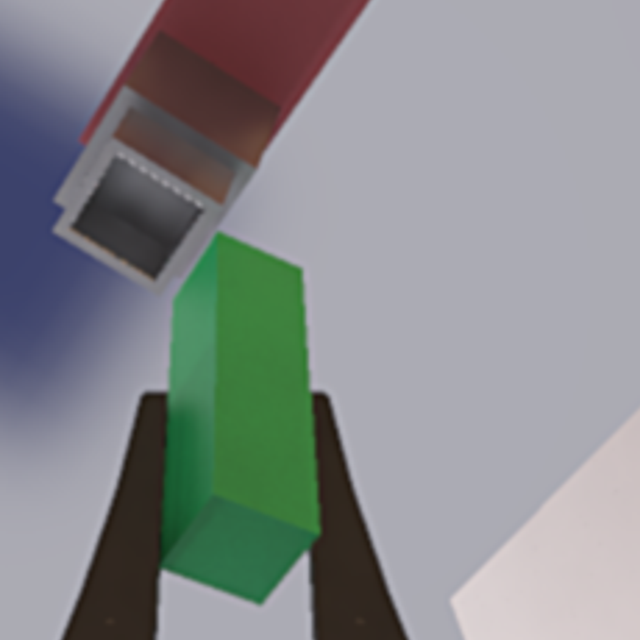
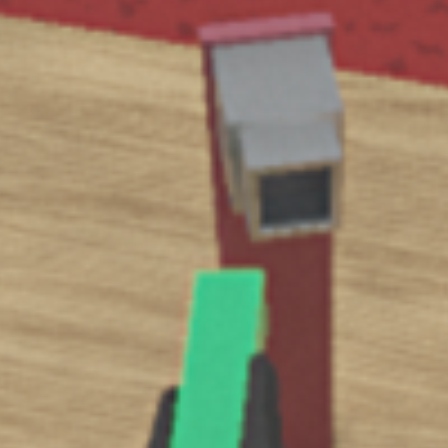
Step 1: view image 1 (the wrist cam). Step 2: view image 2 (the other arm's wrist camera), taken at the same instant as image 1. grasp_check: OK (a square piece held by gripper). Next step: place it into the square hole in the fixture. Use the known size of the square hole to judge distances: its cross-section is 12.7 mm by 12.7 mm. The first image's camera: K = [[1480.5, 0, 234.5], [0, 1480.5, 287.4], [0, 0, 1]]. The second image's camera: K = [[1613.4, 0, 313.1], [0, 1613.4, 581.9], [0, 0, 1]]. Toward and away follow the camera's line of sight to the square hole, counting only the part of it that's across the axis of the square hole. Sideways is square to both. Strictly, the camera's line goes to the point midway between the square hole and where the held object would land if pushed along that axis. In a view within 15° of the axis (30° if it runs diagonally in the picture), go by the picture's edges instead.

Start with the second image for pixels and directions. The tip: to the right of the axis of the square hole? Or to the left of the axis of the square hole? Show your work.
Tip at (231, 295), square hole at (295, 200)
Gap along the axis ≈ 13.1 mm
Pushed straight in, it lands at (221, 242)
Its miss has a component of 81.2 px to the left
Scale that way ≈ 5.81 px/mm
Offset = 81.2 / 5.81 = 14.0 mm
Final answer: Left
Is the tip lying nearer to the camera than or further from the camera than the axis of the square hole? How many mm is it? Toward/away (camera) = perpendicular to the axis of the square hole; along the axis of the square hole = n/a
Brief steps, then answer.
The second image: tip at (231, 295), square hole at (295, 200)
The first image: tip at (237, 283), square hole at (136, 219)
Let g be the gap along the axis, d the offset away from the second image's camera, and s the offset to the right in the second image
s ≈ -14.0 mm
In the second image it looks 12.8 mm out along the axis: 0.67 g + 0.74 d + 0.03 s = 12.8
In the first image it looks 1.3 mm out along the axis: 0.51 g - 0.86 d + 0.02 s = 1.3
Solving: g = 13.1 mm, d = 6.0 mm
Final answer: 6.0 mm further
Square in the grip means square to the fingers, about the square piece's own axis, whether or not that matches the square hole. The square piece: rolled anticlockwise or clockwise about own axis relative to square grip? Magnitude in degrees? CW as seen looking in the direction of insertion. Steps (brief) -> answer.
Across its tip, its midline runs from (199, 295) to (264, 295)
Square in the fingers, that would run from (204, 306) to (259, 284)
So it's rolled about 28° clockwise
Final answer: 28 deg clockwise
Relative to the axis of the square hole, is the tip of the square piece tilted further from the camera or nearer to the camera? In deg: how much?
2 deg further
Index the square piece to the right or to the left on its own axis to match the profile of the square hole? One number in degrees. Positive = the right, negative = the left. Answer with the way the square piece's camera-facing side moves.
2
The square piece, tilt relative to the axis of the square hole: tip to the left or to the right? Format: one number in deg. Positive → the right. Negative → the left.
12
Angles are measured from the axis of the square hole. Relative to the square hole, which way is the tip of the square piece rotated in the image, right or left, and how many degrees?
Right, 12 degrees
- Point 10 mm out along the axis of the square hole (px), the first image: (116, 257)
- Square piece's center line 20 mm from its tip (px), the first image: (237, 397)
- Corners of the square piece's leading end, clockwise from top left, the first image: (217, 230), (303, 268), (256, 334), (172, 299)
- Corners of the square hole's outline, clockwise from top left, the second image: (257, 175), (332, 166), (332, 223), (260, 232)
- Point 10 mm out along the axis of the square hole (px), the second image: (305, 240)
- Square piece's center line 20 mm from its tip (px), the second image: (222, 383)
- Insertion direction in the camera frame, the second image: [-0.16, -0.81, 0.57]
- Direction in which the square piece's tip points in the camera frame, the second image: [0.05, -0.81, 0.58]
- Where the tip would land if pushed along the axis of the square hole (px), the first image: (256, 231)
